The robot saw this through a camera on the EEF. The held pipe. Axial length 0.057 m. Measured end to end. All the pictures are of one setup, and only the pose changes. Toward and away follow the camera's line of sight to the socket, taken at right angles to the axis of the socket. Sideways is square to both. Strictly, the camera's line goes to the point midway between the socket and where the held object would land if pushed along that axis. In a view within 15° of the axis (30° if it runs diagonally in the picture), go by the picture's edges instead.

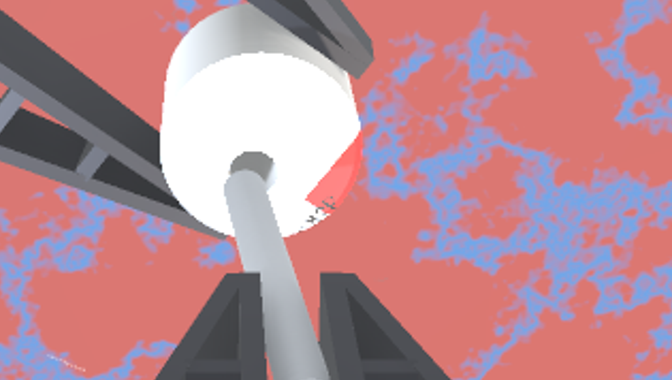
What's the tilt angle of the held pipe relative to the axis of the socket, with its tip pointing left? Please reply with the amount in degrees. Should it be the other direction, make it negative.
+6
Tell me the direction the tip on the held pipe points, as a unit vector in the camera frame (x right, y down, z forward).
[-0.12, -0.35, 0.93]

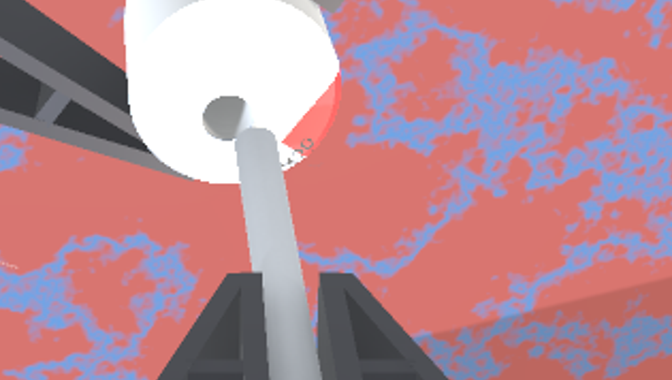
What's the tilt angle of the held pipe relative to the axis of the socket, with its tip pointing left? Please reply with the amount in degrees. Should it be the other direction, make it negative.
-1
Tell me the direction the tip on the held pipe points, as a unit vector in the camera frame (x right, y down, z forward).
[-0.08, -0.53, 0.84]

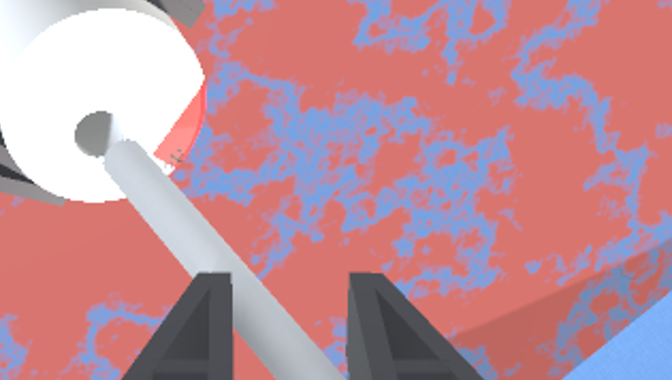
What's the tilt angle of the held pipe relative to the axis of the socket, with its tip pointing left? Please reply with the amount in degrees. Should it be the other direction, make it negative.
+10
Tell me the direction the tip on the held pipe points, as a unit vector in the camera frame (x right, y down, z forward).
[-0.50, -0.48, 0.72]

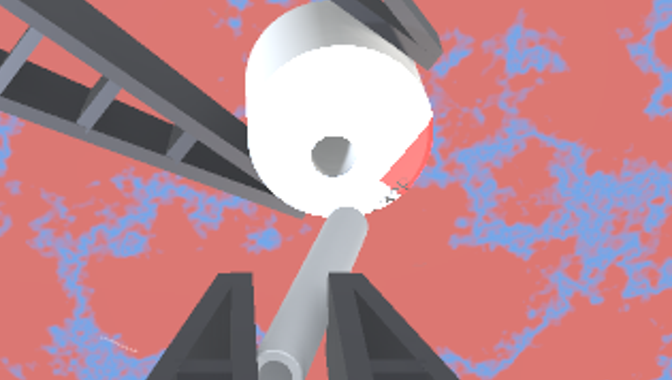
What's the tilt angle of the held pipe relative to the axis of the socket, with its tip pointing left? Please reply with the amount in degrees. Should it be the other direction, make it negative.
-11
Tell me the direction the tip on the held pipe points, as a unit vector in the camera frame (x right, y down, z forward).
[0.21, -0.20, 0.96]

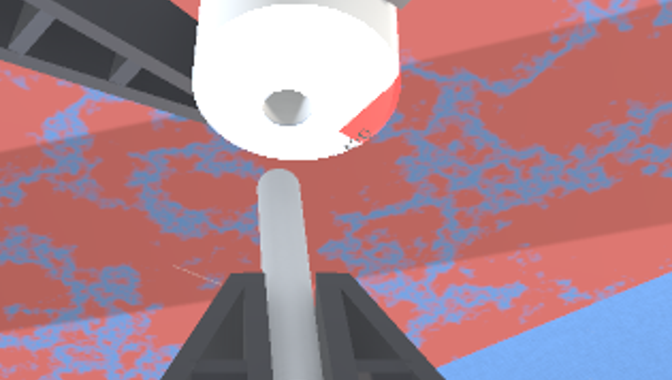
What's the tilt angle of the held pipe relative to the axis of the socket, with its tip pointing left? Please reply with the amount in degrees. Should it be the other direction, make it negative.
+3
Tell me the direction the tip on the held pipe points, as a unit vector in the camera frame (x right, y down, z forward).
[-0.01, -0.35, 0.94]

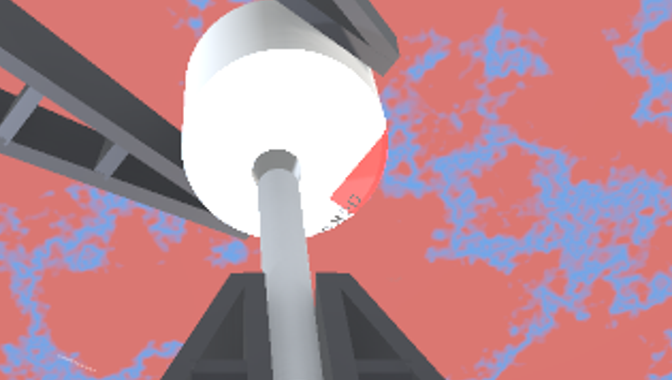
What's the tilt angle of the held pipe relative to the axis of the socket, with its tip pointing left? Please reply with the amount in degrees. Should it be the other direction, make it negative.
0
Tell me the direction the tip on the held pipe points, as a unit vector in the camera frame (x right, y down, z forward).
[-0.01, -0.35, 0.94]

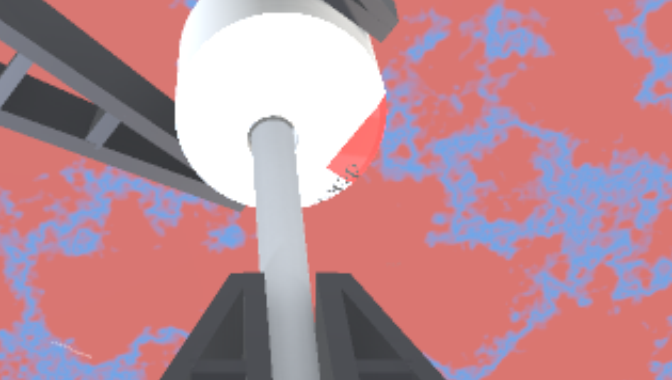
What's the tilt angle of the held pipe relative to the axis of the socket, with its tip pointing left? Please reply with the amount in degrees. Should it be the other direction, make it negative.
0
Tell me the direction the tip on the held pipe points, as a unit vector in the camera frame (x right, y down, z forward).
[-0.03, -0.56, 0.83]

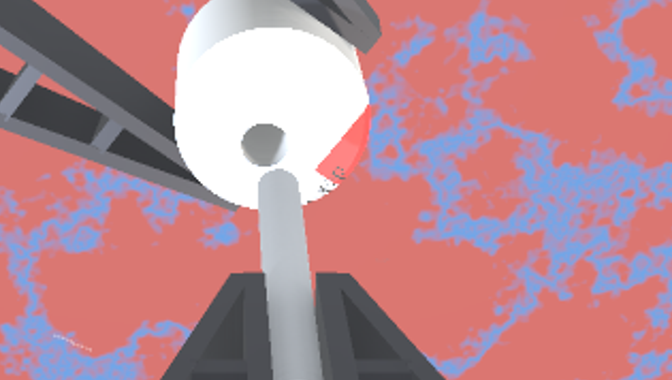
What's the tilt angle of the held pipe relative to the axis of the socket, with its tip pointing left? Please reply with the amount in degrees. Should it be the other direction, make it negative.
0
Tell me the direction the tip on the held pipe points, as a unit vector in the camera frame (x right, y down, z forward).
[-0.01, -0.35, 0.94]
